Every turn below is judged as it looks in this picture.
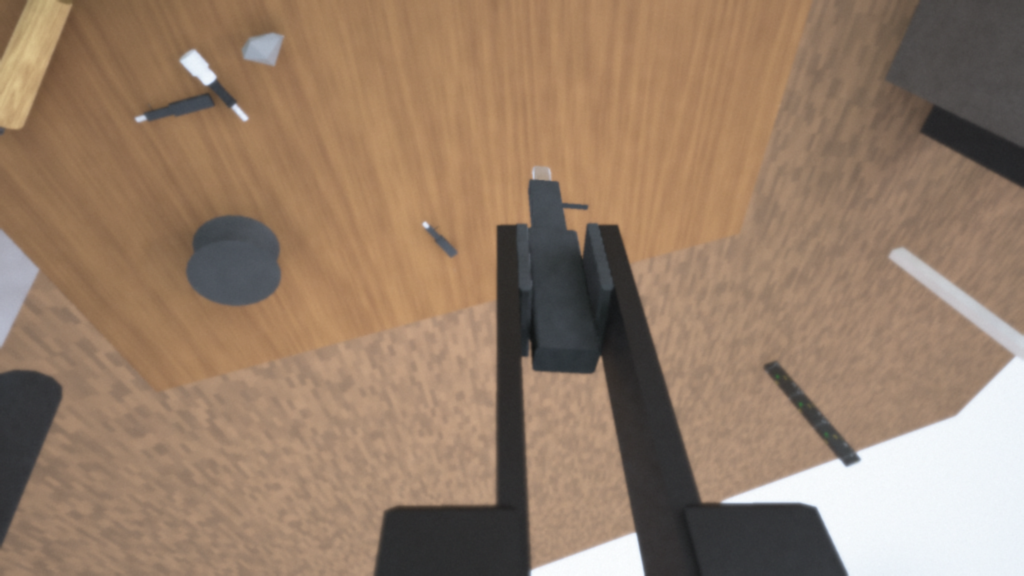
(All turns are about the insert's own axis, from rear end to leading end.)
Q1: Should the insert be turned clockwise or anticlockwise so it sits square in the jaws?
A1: Anticlockwise
